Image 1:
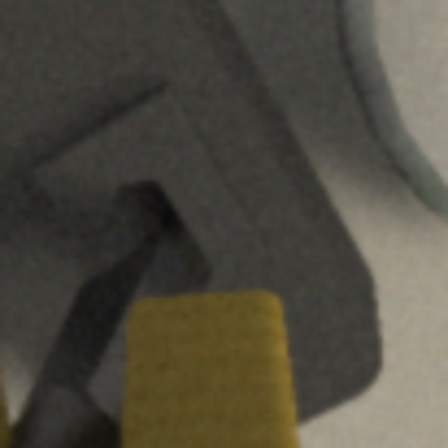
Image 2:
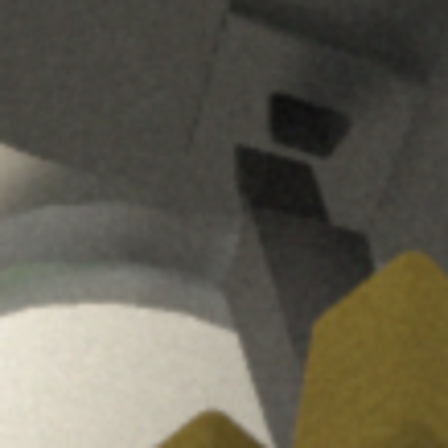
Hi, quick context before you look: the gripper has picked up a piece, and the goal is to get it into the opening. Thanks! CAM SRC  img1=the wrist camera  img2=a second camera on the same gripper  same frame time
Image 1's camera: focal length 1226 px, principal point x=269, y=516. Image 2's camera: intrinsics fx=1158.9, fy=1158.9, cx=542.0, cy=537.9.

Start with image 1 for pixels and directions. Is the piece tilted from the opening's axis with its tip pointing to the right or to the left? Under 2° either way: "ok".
right

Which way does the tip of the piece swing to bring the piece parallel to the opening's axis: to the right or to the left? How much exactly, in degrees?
4.3° left

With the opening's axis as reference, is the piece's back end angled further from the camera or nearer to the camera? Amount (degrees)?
3.9° nearer

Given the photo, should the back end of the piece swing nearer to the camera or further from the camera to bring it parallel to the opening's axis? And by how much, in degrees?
3.9° further

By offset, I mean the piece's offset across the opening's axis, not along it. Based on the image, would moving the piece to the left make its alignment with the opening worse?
No

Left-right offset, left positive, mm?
-4.3 mm

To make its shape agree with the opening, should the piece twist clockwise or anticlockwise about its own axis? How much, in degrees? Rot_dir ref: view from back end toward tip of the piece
0.9° clockwise

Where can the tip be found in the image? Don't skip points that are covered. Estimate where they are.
x=183, y=257

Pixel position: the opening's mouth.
x=150, y=215

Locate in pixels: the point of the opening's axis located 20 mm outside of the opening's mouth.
x=126, y=289

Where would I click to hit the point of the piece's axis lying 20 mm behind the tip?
x=149, y=322

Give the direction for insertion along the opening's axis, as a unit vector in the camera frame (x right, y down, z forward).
[0.03, -0.54, 0.84]

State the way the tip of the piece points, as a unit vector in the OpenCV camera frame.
[0.08, -0.46, 0.88]

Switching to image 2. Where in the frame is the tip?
x=268, y=172

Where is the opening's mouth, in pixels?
x=306, y=127

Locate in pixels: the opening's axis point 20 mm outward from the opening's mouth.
x=321, y=224

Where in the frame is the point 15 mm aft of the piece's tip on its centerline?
x=292, y=255

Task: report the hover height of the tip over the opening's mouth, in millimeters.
7.4

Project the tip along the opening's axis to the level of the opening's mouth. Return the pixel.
x=265, y=138

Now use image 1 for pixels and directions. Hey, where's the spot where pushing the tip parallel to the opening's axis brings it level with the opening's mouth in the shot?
x=189, y=232
